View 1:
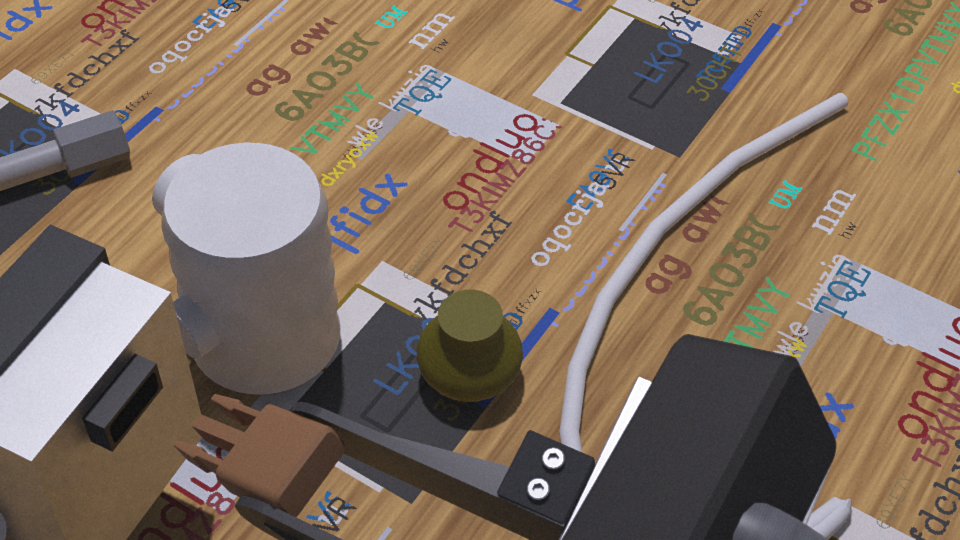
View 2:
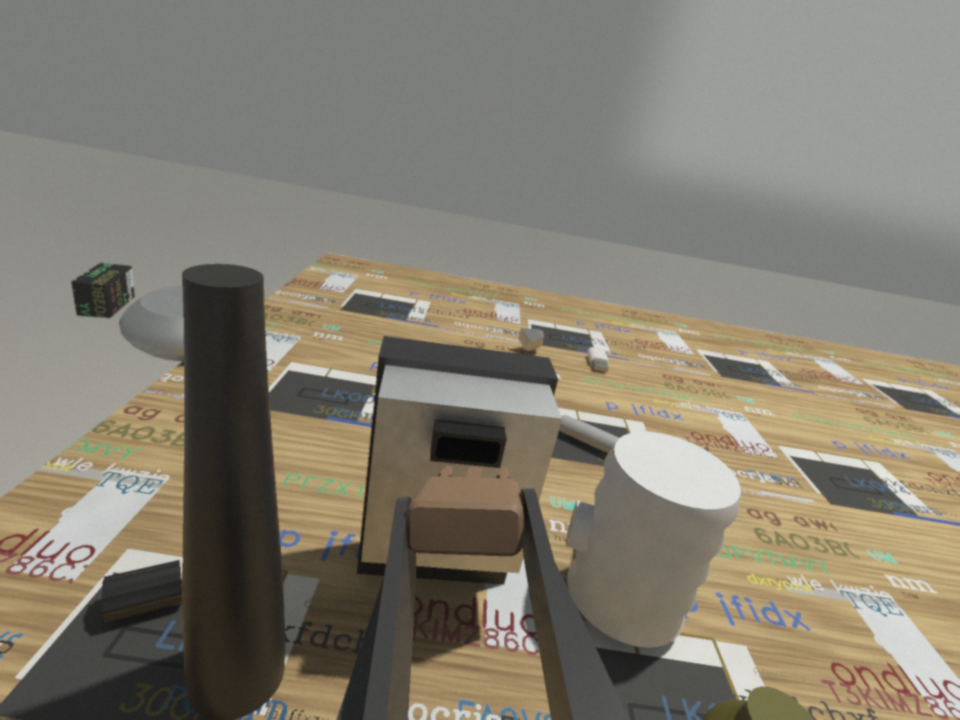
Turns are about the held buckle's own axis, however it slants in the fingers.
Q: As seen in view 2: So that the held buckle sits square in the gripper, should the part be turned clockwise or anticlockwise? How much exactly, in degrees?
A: 5° anticlockwise
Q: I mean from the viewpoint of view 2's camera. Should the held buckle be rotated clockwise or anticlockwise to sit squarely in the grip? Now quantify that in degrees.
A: 5° anticlockwise
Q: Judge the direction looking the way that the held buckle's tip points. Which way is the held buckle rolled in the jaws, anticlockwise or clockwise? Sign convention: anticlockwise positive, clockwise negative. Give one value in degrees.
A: -5
